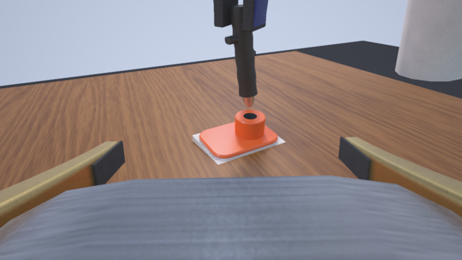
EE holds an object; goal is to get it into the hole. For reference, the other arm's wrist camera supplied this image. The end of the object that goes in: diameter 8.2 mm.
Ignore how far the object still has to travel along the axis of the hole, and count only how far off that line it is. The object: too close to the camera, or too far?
Too far
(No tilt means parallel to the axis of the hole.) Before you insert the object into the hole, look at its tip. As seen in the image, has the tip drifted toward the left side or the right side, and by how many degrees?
The right side, 7.3 degrees
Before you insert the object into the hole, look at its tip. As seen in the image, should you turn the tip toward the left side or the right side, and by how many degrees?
The left side, 7.3 degrees
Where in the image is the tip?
(249, 106)
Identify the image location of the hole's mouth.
(250, 116)
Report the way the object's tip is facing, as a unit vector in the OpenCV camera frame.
[0.11, 0.87, 0.49]
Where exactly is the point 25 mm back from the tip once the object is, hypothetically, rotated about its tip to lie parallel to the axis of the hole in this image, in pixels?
(251, 70)
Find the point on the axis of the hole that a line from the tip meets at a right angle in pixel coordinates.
(250, 115)
